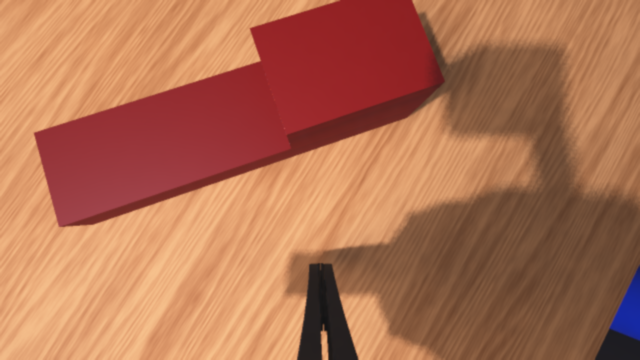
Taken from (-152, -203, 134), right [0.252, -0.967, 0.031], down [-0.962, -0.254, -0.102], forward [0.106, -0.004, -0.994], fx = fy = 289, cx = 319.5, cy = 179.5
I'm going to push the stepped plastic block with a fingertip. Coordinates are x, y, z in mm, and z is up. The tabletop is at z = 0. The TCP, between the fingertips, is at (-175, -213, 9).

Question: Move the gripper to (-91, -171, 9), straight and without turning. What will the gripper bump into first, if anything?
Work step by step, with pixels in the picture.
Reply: Path of the gripper's tip: (320, 268) to (276, 60)
Height above the table: 9 mm to 9 mm
After 48 mm, a finger hits the stepped plastic block at (286, 153).
Answer: The stepped plastic block

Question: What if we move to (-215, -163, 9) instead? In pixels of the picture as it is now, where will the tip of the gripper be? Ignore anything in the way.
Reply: (176, 335)

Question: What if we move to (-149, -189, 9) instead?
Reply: (281, 194)

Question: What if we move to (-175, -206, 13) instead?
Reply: (303, 266)
